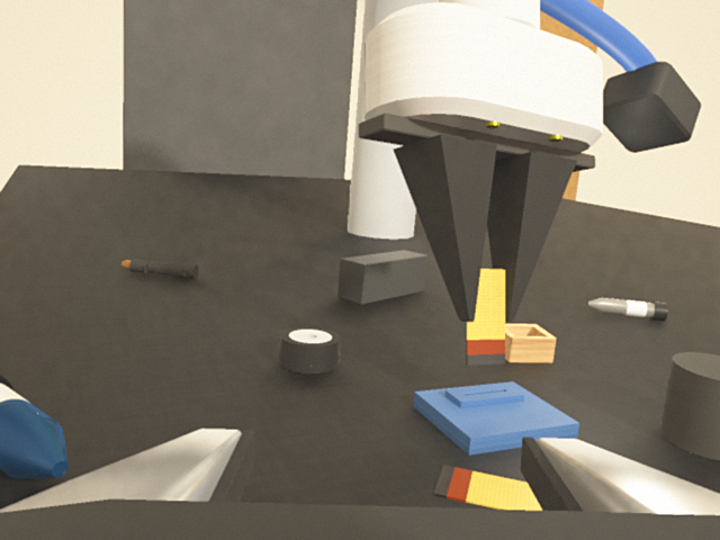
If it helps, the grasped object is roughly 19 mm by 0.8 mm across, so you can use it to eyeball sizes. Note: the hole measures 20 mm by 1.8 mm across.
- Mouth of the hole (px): x=485, y=392
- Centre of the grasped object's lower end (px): x=486, y=364
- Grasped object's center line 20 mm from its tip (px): x=486, y=314
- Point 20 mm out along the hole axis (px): x=491, y=345
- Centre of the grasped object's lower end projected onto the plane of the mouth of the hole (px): x=482, y=393
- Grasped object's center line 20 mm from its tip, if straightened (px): x=491, y=316

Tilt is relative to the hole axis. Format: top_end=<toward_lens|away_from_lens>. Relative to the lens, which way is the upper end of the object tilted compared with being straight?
top_end=away_from_lens

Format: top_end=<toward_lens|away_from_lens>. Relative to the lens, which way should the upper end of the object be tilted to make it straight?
top_end=toward_lens

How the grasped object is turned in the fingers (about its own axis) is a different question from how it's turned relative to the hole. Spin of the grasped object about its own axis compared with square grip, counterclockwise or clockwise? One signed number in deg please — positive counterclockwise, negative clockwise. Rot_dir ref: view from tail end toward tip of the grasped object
-5

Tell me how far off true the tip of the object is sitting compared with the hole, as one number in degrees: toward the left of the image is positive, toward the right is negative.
-7°

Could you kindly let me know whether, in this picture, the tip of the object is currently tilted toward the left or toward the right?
The tip is tilted toward the right.
